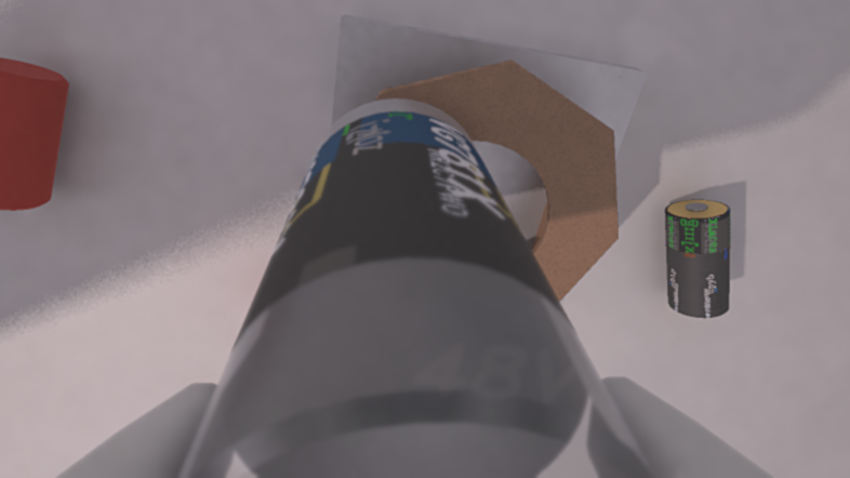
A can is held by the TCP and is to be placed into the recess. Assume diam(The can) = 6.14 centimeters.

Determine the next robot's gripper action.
Tilt the can's rear end 3 deg left, pivoting on its leading end. Shift the can 25 mm right and 21 mm farther from the camera. Then slide it straight in.
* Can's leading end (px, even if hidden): (397, 181)
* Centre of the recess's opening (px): (467, 219)
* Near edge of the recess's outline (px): (462, 141)
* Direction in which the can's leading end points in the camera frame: [-0.07, -0.43, 0.90]
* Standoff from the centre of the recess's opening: 4 mm
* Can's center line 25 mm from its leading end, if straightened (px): (395, 212)
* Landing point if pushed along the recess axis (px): (397, 177)
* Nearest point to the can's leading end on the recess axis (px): (469, 223)
